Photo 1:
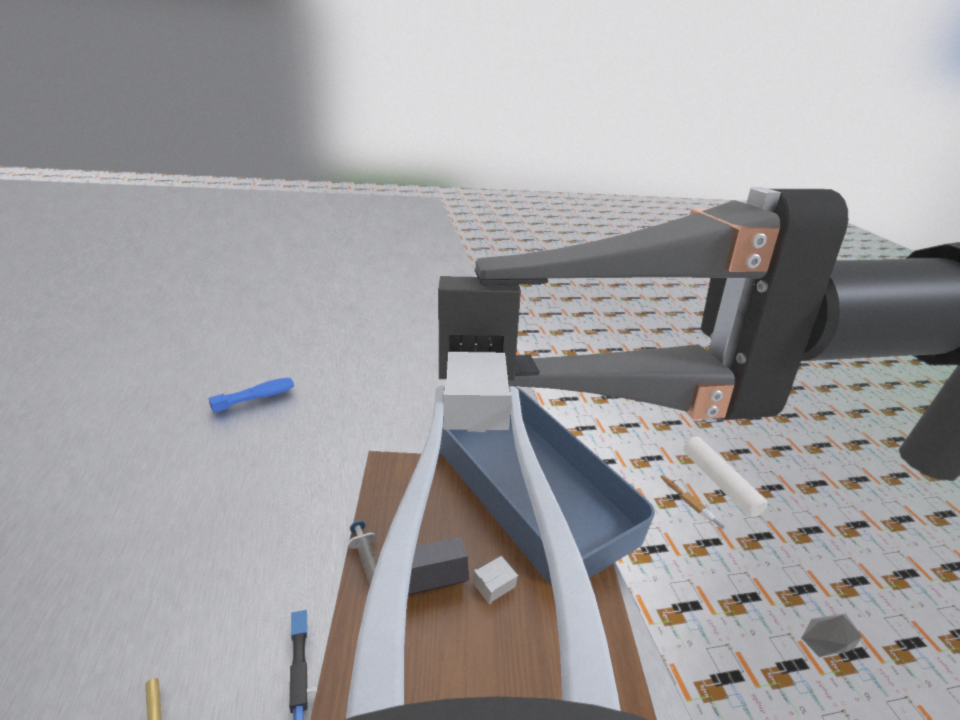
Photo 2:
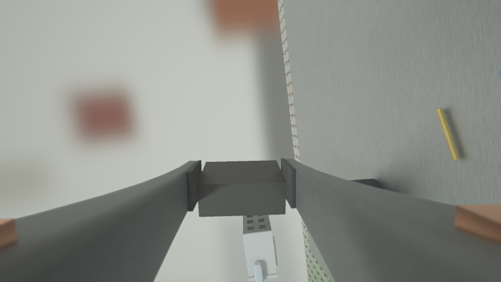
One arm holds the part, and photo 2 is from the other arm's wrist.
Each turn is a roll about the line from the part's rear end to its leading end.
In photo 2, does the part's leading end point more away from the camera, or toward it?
Toward

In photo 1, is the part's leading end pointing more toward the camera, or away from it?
Away
